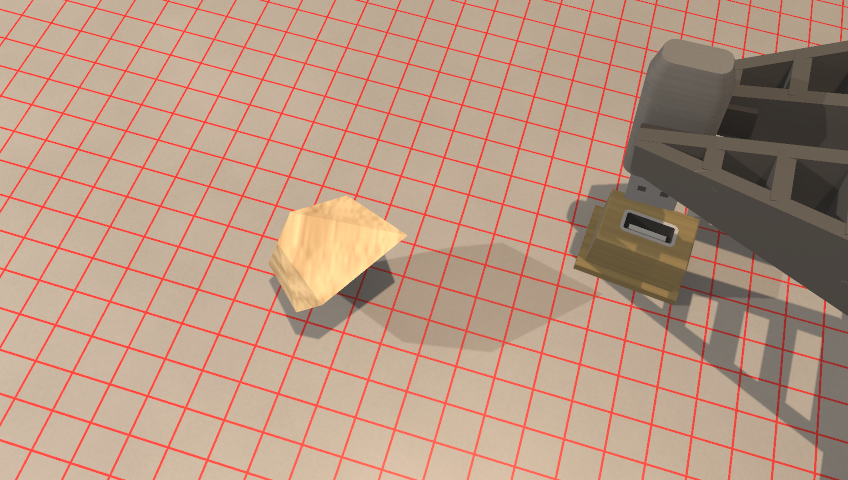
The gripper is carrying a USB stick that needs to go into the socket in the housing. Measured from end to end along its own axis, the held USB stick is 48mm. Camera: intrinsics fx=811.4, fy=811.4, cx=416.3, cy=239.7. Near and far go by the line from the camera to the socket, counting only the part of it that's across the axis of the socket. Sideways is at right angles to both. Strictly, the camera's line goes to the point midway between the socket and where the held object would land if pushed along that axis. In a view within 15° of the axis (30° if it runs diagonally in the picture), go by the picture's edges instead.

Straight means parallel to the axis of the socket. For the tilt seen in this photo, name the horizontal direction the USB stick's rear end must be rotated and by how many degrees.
Right, 6°

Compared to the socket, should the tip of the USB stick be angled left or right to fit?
Left.

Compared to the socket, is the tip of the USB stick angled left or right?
Right.

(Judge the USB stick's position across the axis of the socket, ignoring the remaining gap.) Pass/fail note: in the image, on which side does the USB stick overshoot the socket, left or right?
Left

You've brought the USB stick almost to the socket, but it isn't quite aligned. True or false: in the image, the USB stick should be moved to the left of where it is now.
False

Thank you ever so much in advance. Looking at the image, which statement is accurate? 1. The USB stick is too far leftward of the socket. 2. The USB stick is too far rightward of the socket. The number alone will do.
1
